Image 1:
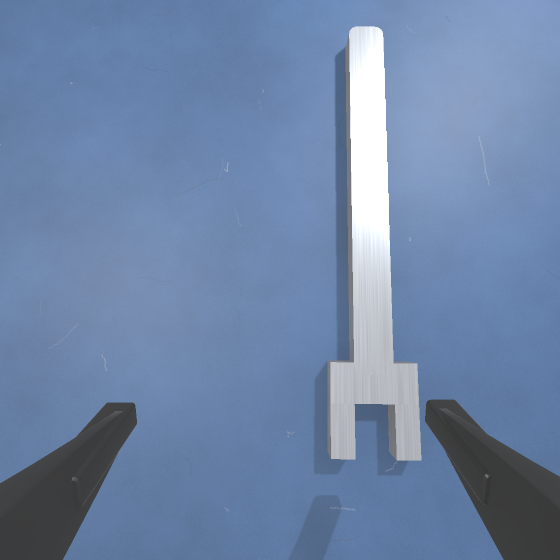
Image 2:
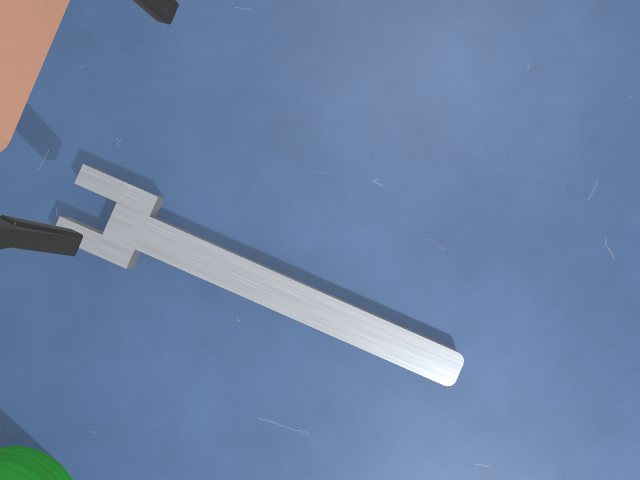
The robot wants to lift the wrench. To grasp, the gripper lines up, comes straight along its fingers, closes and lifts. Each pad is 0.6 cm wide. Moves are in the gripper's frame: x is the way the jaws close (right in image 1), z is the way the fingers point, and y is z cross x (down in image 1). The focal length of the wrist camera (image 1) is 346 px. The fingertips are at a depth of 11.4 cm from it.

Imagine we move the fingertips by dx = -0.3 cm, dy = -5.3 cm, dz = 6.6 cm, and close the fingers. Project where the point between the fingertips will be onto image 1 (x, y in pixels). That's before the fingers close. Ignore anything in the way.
(274, 236)

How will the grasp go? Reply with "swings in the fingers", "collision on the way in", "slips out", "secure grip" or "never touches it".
collision on the way in
